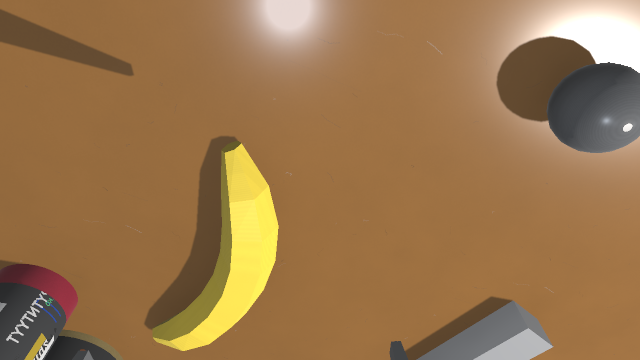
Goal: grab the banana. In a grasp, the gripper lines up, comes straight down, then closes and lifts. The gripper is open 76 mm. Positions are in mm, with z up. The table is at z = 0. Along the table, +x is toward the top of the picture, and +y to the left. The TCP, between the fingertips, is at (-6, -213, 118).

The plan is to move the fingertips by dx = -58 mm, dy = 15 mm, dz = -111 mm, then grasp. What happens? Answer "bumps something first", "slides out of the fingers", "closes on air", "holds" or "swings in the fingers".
holds

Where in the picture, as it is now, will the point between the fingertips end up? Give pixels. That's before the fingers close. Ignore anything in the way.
(253, 238)
